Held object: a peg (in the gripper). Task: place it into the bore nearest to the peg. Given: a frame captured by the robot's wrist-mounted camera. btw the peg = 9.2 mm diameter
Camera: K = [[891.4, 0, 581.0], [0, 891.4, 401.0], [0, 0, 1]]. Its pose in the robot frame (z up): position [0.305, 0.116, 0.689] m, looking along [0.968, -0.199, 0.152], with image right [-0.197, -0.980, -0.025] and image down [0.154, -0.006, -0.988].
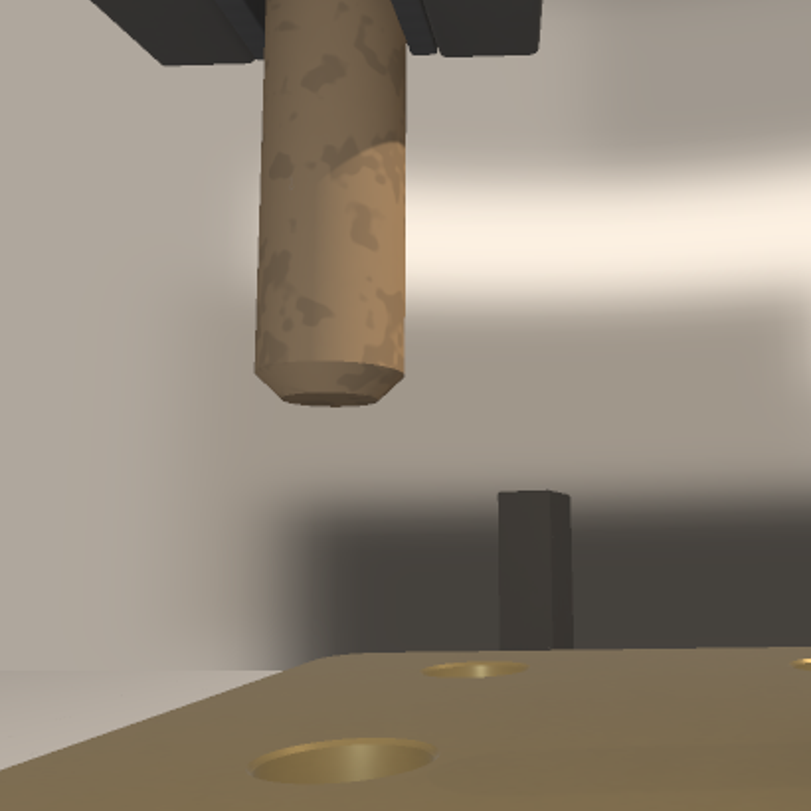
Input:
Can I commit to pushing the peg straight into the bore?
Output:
Not yet. Shift the peg 1 mm to the right and 3 mm toward the viewer. Then guide it straight in.
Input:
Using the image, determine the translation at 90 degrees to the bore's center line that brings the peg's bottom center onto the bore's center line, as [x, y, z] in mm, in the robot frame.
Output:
[-3.2, -1.4, 0.0]
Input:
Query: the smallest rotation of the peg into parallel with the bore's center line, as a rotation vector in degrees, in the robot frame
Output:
[0, 0, 0]
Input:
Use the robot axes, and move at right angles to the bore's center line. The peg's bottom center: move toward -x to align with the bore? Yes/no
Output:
Yes
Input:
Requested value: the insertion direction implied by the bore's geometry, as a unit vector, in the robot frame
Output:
[0.00, 0.00, -1.00]
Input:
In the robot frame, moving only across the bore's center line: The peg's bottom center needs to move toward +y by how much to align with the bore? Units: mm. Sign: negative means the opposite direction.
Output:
-1
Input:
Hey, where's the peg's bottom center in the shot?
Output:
(330, 400)
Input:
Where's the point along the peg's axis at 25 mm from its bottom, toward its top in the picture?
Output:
(337, 35)
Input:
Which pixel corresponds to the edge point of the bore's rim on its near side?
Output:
(346, 780)
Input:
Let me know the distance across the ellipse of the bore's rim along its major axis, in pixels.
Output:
182 px
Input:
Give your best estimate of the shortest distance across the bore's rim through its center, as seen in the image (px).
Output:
40 px
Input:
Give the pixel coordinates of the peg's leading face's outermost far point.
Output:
(331, 406)
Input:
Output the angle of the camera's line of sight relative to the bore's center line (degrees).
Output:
78°
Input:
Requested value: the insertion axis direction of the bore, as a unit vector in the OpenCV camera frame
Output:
[0.02, 0.99, -0.15]
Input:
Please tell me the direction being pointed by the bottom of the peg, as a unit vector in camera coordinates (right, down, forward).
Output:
[0.02, 0.99, -0.15]
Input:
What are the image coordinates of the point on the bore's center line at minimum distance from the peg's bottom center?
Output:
(350, 392)
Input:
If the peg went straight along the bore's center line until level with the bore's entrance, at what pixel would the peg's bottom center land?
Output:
(324, 747)
